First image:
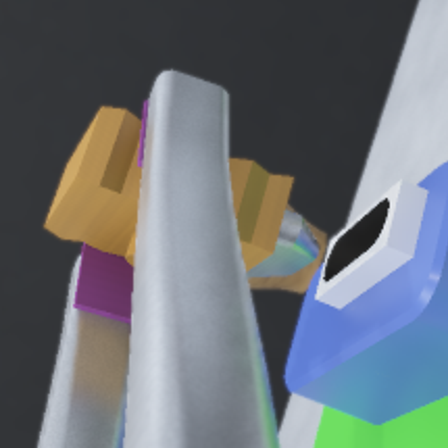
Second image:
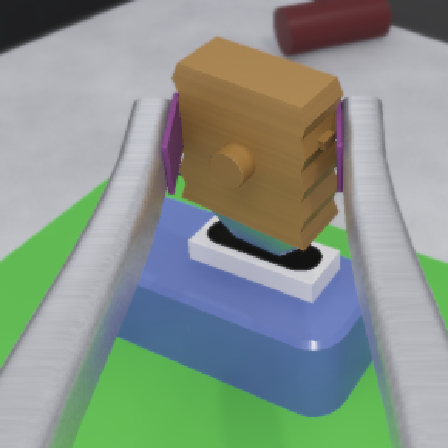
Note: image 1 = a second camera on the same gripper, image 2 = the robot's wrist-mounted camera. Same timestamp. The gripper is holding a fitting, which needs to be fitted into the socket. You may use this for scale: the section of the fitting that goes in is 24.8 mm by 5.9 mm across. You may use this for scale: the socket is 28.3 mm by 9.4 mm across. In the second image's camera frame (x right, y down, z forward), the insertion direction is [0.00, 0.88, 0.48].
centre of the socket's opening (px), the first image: [354, 242]
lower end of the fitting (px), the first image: [304, 260]
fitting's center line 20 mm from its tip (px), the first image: [194, 217]
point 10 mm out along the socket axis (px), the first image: [303, 220]
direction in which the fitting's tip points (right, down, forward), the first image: [0.91, 0.37, 0.20]
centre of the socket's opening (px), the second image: [263, 244]
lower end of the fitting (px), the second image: [260, 241]
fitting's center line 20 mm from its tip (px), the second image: [258, 163]
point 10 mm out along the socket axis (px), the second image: [261, 207]
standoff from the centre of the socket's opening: 9 mm
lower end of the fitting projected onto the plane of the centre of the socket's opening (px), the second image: [261, 276]
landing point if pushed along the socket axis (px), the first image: [354, 280]

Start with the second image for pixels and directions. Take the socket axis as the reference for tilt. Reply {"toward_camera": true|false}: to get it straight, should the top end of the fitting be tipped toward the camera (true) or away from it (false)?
{"toward_camera": false}

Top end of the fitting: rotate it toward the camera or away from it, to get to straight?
Away

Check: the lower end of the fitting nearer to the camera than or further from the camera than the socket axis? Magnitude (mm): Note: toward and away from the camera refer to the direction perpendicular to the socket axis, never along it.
11 mm nearer

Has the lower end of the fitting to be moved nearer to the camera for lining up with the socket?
no

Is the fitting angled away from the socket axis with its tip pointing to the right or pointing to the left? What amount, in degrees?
1° left

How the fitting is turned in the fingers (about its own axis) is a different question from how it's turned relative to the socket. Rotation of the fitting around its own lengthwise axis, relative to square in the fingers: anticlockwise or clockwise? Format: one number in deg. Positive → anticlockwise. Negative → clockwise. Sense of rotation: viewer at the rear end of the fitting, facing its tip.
-31
